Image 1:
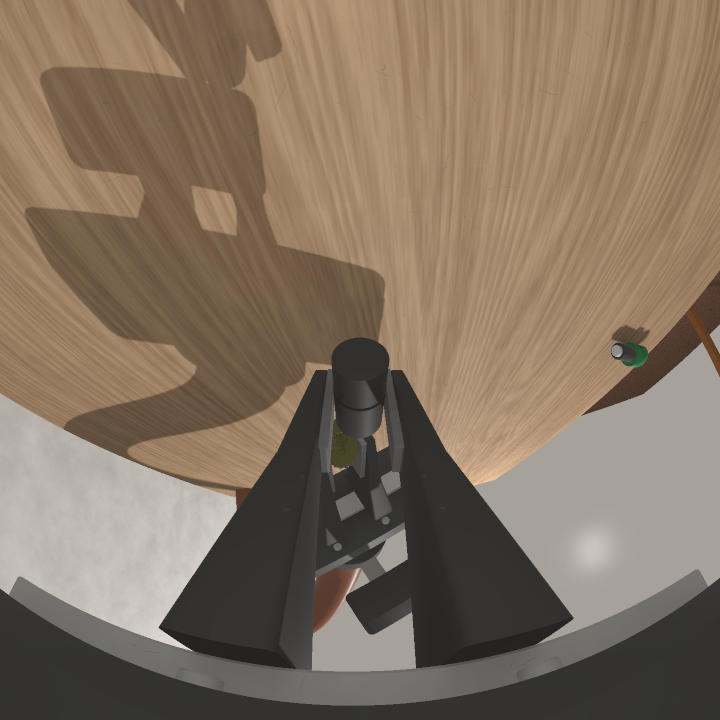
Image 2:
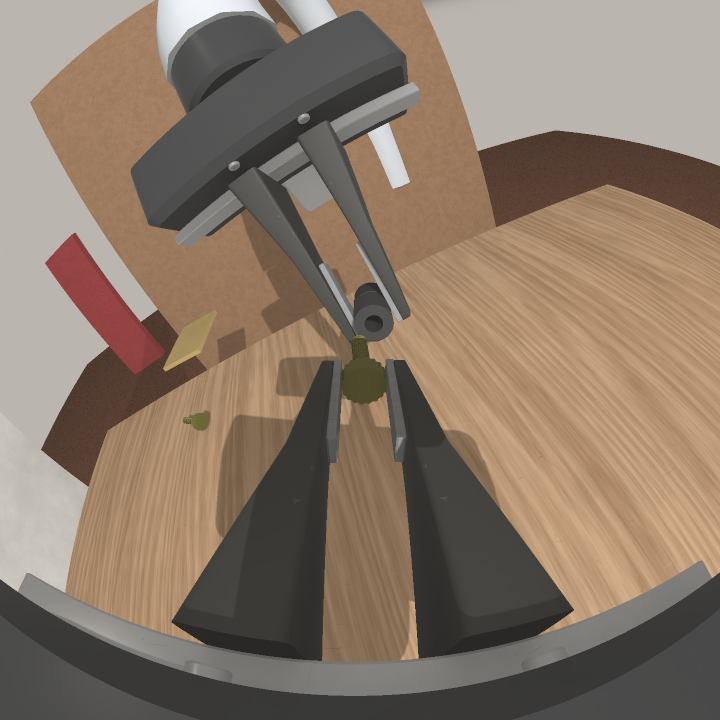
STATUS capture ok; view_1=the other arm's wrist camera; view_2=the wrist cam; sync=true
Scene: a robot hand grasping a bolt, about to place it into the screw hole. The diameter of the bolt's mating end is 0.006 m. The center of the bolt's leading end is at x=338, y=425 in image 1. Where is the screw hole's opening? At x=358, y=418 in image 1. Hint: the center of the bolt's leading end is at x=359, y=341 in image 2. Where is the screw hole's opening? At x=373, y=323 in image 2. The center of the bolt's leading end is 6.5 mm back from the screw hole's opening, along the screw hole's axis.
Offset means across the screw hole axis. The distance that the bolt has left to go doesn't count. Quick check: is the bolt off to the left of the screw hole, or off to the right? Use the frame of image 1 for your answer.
It's off to the left.
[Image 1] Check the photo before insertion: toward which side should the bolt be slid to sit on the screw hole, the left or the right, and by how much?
The right, 7.0 mm
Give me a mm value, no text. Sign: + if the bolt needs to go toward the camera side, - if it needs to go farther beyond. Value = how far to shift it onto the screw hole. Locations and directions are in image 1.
1.1
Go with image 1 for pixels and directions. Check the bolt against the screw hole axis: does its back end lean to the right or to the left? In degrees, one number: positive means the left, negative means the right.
-1
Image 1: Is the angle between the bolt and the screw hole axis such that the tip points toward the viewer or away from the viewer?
toward
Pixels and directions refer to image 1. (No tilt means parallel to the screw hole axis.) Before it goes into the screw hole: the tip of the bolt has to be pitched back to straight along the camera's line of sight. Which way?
Away from the lens
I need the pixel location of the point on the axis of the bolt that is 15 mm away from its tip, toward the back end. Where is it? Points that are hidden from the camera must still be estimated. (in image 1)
x=340, y=442
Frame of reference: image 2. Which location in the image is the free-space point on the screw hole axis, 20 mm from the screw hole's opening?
x=376, y=348
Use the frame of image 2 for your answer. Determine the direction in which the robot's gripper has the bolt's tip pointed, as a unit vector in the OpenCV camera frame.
[-0.06, -0.56, 0.83]
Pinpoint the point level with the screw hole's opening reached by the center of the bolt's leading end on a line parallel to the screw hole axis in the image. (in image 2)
x=359, y=334
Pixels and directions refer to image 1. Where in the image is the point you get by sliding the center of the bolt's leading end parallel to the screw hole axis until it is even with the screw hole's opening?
x=337, y=415
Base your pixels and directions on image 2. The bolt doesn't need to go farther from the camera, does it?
No, it doesn't.
